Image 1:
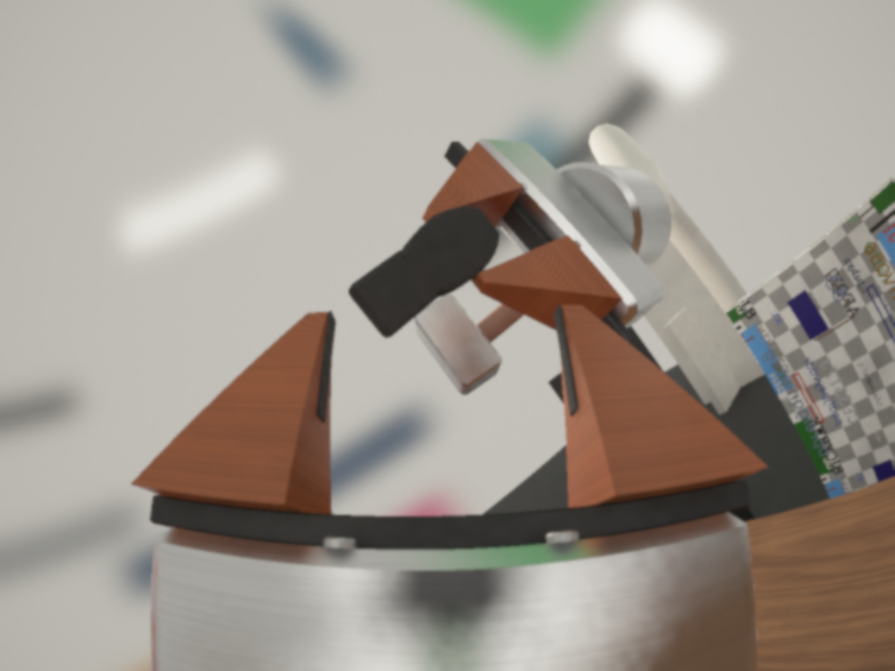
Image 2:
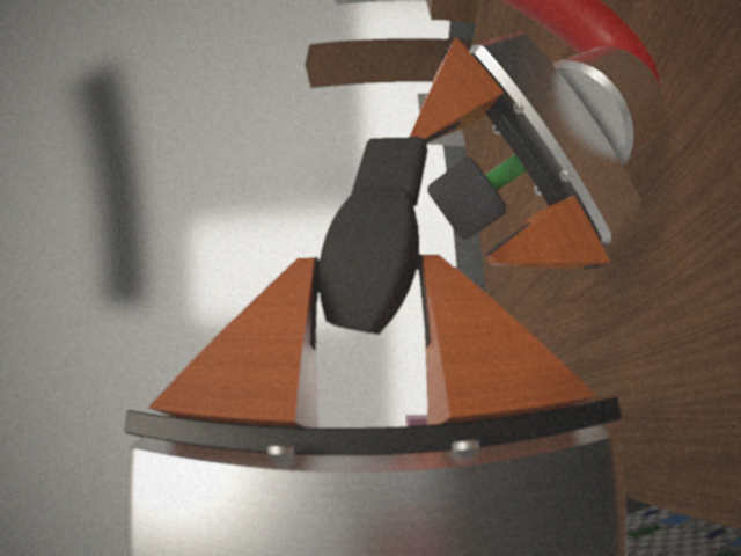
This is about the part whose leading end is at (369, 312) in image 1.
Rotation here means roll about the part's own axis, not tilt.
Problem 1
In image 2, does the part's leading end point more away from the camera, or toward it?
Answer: Away

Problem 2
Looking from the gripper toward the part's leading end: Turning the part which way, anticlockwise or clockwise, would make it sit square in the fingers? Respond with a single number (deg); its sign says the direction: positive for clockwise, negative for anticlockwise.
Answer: 19

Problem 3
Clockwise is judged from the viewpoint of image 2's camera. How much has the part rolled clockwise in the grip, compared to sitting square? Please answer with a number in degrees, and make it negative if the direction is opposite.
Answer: -19
